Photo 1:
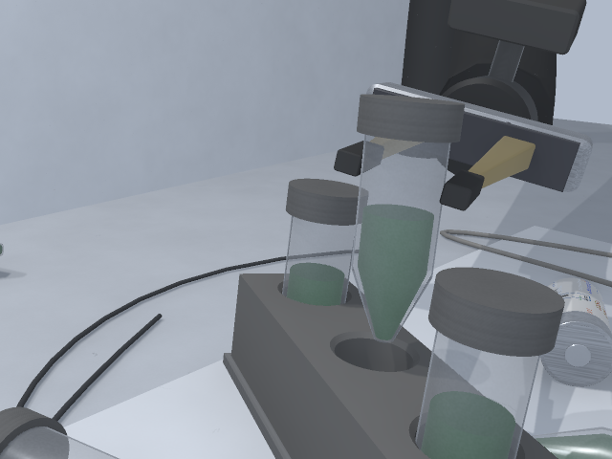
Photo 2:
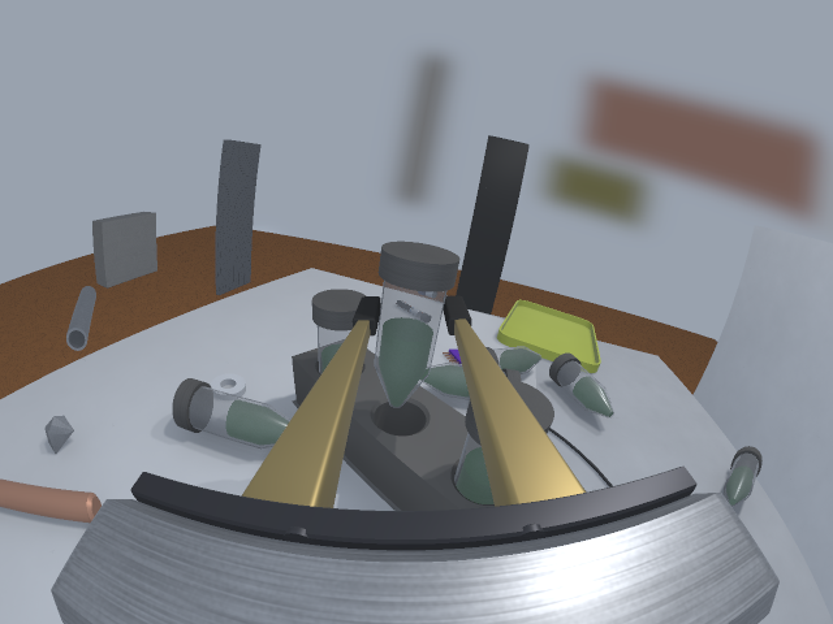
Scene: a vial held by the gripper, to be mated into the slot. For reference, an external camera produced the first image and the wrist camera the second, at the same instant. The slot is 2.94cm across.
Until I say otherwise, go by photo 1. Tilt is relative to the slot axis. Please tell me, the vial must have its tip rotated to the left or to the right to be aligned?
To the left.
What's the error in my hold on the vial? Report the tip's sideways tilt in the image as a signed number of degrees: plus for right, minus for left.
3°
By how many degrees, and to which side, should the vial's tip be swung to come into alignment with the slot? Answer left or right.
3 degrees, left
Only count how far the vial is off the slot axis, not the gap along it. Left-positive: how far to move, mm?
2.5 mm
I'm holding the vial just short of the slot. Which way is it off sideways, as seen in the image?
Right.
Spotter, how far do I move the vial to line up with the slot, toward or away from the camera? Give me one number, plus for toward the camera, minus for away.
-2.4 mm
